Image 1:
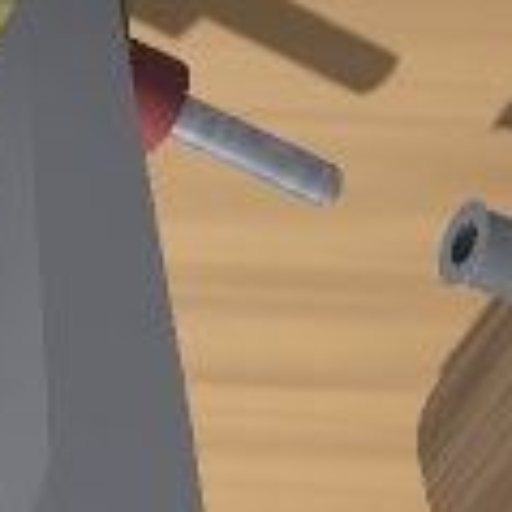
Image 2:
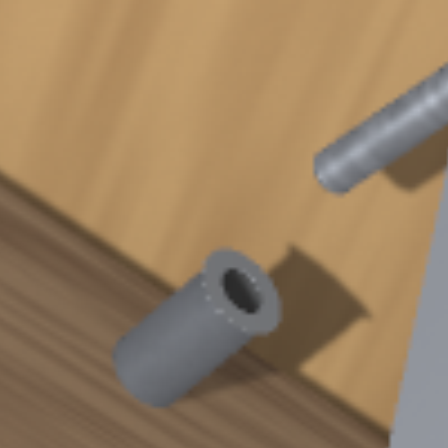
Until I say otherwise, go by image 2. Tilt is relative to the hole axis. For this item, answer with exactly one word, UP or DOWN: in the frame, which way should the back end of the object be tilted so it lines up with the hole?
UP

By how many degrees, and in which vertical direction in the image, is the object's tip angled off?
5° up

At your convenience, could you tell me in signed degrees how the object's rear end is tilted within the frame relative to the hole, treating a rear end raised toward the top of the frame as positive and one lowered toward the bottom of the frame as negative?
-5°

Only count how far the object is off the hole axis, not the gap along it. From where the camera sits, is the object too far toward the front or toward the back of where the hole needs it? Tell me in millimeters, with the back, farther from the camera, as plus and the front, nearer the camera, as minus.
+2 mm

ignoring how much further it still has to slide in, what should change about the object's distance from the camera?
make it closer

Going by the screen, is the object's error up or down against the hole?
The error is up on the screen.

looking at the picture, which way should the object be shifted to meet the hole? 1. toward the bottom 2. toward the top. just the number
1
